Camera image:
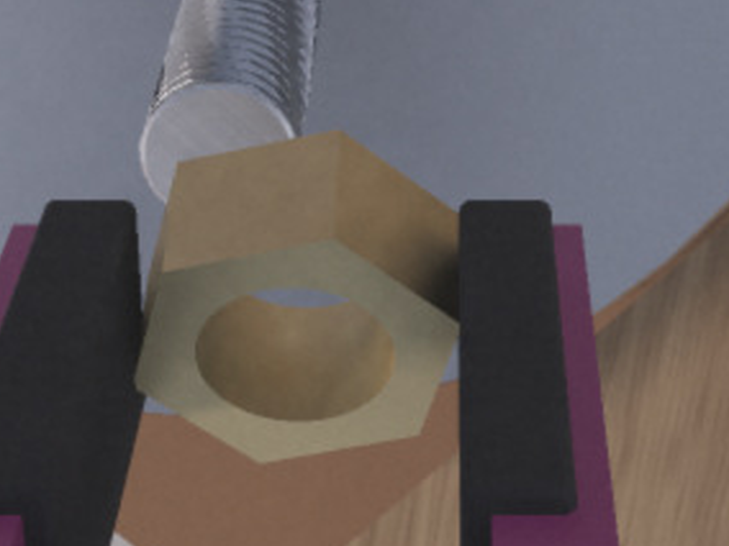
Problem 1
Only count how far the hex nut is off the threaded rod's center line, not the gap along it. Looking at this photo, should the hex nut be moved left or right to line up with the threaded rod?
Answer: It should be moved left.
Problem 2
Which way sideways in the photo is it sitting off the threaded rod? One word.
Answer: right
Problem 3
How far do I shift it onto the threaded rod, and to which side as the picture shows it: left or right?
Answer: 6.9 mm to the left
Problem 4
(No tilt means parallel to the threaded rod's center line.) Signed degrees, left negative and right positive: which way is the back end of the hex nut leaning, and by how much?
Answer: +3°
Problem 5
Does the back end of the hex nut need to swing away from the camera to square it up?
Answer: No
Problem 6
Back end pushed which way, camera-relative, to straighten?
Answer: Toward the camera.
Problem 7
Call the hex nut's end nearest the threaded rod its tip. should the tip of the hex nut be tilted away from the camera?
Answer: yes
